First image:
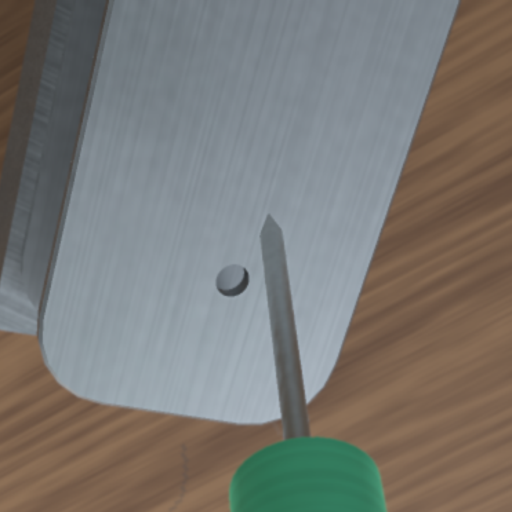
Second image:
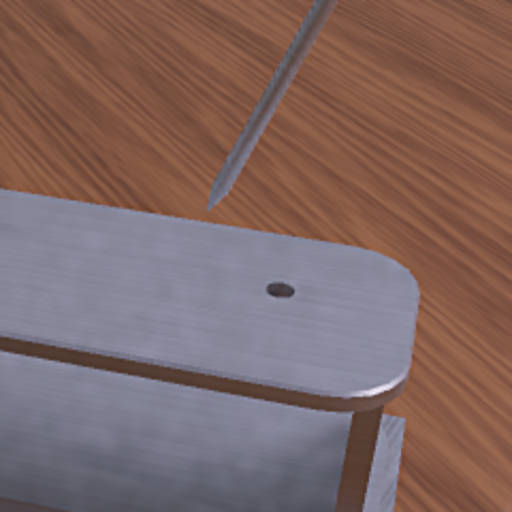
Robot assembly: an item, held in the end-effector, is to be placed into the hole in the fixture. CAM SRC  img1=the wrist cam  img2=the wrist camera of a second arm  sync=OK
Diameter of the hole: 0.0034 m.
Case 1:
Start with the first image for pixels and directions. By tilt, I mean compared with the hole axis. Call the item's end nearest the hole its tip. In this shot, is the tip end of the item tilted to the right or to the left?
It's tilted to the right.
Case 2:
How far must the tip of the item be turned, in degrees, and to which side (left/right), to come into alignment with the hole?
6 degrees, left
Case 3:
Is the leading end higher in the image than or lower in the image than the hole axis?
higher
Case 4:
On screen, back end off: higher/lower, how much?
Lower, 20°
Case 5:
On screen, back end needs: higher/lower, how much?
Higher, 20°
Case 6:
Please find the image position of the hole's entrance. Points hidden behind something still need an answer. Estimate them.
[232, 280]
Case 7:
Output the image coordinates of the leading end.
[268, 215]
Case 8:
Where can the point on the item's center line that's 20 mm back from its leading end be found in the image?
[287, 359]
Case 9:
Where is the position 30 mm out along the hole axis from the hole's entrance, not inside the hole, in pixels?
[315, 391]
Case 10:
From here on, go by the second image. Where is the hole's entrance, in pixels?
[280, 290]
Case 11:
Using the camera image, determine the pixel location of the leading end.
[208, 209]
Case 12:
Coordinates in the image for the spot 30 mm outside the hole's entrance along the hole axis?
[315, 35]
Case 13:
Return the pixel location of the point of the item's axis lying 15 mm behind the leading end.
[270, 100]
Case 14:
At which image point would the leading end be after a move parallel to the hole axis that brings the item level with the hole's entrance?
[201, 282]
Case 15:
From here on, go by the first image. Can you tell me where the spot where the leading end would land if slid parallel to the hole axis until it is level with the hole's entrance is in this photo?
[245, 191]
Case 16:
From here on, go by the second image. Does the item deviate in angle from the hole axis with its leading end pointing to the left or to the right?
left
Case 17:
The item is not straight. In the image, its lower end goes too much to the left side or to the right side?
left
